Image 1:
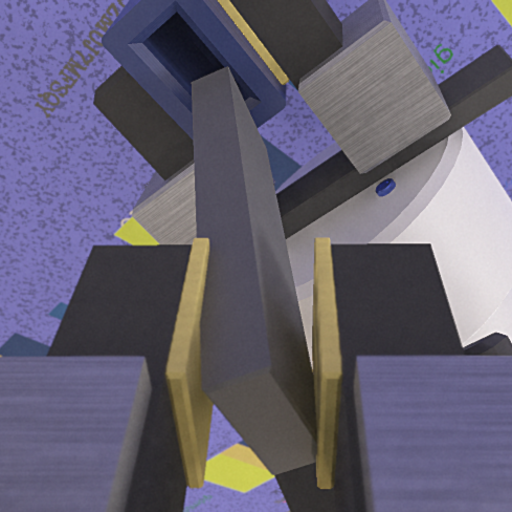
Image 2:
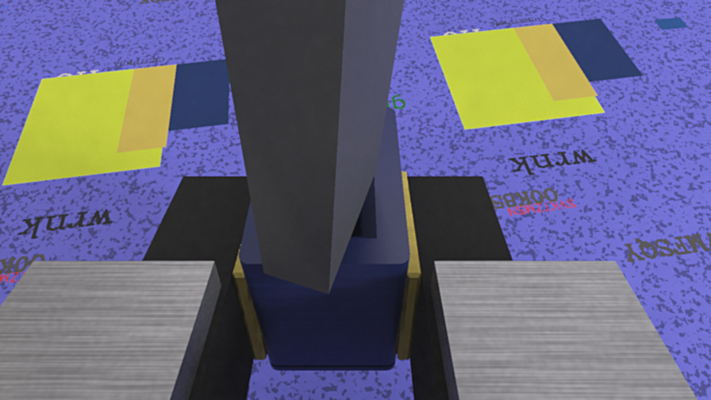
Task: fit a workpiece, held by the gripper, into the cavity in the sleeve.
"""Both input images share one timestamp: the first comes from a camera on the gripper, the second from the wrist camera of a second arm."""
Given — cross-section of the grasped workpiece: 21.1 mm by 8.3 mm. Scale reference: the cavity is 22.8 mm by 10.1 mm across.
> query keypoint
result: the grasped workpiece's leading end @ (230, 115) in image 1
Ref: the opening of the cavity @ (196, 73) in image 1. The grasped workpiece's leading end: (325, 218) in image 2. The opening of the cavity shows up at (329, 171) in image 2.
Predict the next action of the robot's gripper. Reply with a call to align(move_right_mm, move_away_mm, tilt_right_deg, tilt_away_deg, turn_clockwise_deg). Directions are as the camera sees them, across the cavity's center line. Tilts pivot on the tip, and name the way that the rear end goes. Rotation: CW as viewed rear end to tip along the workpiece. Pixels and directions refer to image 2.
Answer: align(1.0, 11.0, -3, 8, -17)
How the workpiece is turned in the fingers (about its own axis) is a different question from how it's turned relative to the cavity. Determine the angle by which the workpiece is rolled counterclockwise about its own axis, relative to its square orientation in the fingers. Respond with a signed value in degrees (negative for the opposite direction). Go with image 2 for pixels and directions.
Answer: 20
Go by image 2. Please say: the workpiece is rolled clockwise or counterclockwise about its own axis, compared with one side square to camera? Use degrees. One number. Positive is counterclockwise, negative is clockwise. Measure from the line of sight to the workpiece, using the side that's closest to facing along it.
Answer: -18
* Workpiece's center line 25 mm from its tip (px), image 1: (238, 179)
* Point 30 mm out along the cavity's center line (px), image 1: (175, 139)
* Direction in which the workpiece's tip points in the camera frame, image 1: [-0.12, -0.66, 0.74]
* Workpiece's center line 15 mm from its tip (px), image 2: (328, 139)
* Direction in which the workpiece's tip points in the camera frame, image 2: [-0.07, 0.60, 0.79]
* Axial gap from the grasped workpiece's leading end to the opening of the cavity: 1.5 mm
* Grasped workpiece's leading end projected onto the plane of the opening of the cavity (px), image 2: (325, 225)
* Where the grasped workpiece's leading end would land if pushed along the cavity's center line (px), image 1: (231, 112)
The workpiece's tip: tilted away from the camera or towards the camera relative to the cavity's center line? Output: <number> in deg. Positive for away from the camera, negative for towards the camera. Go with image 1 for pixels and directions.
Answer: -1
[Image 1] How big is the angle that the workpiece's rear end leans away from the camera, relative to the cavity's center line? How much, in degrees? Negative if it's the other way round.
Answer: 1
